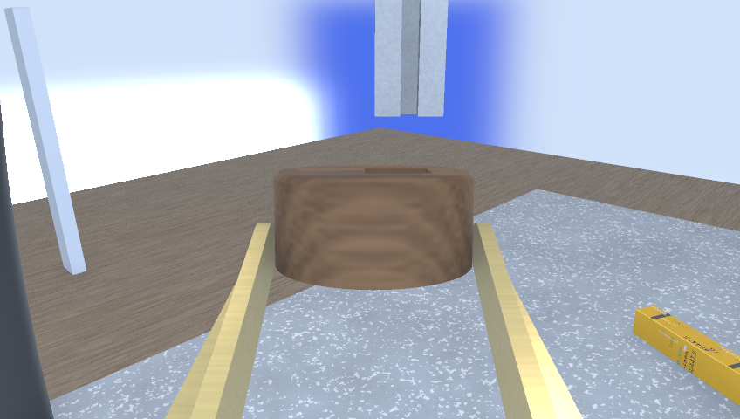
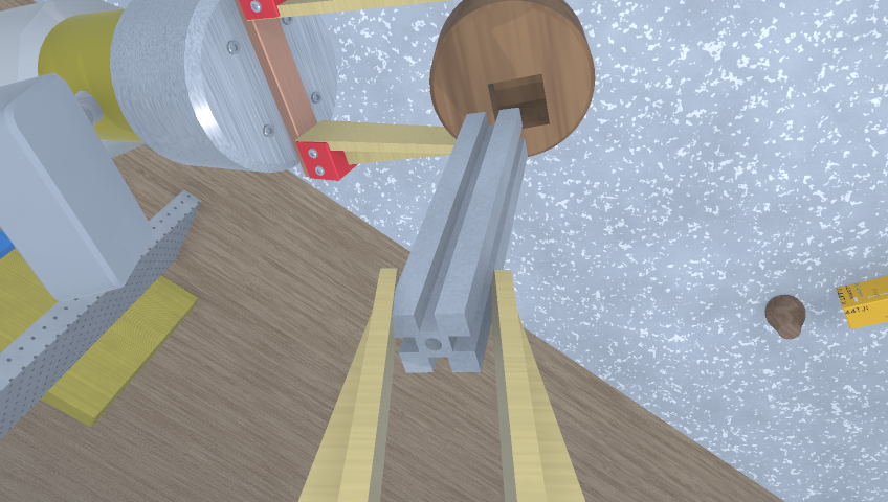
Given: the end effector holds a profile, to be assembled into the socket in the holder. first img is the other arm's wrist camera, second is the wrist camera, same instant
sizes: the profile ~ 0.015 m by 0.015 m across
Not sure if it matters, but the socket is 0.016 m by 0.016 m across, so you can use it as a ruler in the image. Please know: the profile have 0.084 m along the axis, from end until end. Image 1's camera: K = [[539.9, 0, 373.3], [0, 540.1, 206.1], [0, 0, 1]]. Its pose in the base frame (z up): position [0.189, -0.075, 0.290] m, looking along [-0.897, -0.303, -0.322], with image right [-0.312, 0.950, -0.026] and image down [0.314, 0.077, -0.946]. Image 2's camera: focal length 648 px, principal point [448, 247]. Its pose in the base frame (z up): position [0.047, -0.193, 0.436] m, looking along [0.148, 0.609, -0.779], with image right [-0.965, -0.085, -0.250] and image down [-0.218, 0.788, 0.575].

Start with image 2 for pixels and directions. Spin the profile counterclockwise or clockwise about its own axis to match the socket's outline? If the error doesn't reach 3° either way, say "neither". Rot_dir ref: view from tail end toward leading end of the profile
neither

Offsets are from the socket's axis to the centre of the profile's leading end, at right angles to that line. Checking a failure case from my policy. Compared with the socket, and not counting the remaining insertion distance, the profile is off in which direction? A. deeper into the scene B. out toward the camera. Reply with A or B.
A

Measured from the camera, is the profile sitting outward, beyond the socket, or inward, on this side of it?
Outward

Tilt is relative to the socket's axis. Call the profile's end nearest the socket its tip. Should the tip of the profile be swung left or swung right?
It should be swung left.

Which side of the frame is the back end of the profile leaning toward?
Left

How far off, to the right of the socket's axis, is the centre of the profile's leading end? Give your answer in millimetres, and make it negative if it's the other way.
-6

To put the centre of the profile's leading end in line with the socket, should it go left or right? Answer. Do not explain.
Right

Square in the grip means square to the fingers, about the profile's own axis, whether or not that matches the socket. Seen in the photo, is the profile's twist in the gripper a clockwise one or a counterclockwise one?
It's a counterclockwise twist.

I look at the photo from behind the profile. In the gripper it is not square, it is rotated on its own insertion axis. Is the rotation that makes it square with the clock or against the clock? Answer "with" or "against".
with

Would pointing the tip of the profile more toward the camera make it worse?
Yes

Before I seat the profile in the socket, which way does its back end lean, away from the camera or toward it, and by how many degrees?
Away from the camera, by 2 degrees.
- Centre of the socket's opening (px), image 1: [396, 170]
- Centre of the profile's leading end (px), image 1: [407, 112]
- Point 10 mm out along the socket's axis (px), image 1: [397, 129]
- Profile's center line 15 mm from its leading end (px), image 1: [408, 44]
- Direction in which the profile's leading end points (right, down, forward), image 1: [0.00, 0.96, 0.28]
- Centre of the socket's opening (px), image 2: [519, 104]
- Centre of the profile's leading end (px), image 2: [497, 134]
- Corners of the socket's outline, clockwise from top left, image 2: [487, 84], [541, 73], [549, 123], [497, 133]
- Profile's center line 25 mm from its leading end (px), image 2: [483, 180]
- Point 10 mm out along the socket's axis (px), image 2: [519, 118]
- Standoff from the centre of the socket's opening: 14 mm
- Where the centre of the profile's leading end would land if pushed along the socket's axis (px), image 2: [497, 114]
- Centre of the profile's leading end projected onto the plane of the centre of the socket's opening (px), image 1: [406, 172]

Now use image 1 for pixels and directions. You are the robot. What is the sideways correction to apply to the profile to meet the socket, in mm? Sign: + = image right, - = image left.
-2 mm
